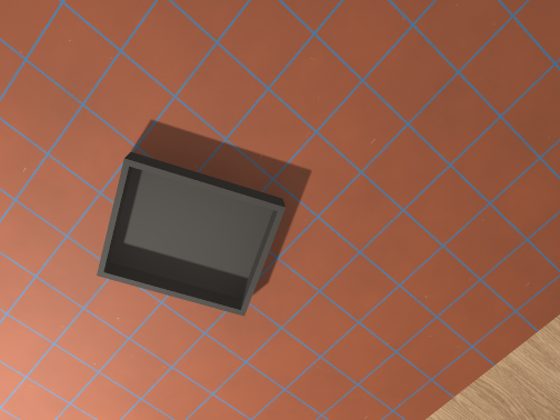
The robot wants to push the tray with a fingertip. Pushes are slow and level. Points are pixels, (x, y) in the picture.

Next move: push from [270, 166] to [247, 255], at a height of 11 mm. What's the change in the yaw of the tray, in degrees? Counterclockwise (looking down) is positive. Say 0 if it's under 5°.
-34
